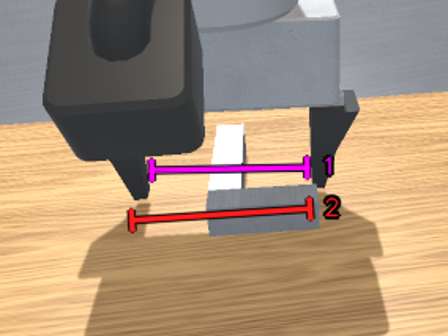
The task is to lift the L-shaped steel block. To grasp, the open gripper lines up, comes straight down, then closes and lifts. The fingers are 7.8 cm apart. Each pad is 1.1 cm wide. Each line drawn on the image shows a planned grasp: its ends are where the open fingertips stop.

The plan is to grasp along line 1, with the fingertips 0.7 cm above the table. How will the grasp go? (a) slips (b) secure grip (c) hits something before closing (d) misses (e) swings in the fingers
b
